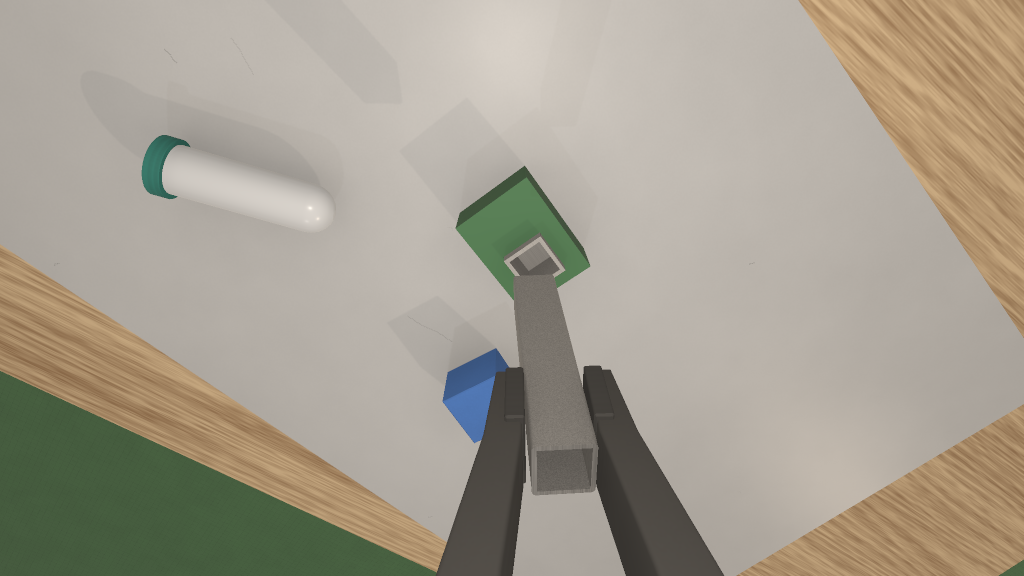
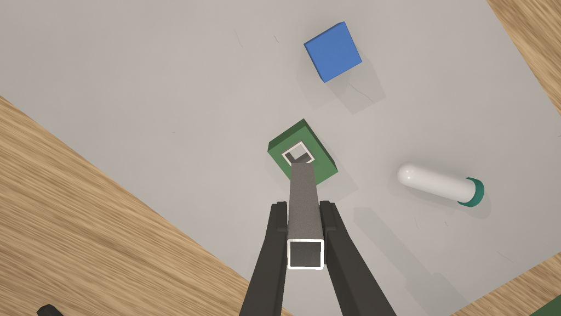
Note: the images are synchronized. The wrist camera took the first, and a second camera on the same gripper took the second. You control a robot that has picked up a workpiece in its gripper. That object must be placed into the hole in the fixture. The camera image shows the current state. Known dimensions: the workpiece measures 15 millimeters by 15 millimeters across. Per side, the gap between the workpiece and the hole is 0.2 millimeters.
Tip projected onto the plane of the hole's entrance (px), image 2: (300, 157)
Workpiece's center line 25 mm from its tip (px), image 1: (539, 328)
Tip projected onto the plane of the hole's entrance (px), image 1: (530, 264)
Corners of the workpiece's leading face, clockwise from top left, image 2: (291, 163), (313, 162), (312, 183), (291, 183)
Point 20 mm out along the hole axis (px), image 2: (299, 167)
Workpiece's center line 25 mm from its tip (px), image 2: (302, 188)
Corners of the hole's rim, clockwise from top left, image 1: (509, 262), (539, 241), (560, 269), (530, 289)
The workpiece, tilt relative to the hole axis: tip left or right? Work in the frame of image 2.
Right
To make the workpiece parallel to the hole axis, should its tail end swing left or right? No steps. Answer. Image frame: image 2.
Right
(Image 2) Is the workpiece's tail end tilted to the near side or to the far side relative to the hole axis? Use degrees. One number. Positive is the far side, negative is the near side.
-3
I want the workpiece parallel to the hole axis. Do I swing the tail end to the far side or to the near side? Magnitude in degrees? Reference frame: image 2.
3° to the far side
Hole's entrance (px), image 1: (534, 265)
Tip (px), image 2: (302, 173)
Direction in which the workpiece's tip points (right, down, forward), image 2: [0.04, -0.34, 0.94]
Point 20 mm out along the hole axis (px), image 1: (537, 285)
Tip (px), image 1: (533, 293)
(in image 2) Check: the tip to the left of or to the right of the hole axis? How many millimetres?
2 mm right
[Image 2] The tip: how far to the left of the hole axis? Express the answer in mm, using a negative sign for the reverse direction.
-2
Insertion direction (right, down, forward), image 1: [-0.02, -0.42, 0.91]
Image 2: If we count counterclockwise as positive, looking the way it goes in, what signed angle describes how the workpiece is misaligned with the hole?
-35°
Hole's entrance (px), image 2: (298, 156)
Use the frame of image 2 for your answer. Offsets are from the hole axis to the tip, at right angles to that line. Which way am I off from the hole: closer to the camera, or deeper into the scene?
Deeper into the scene.
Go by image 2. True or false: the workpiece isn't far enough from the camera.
False
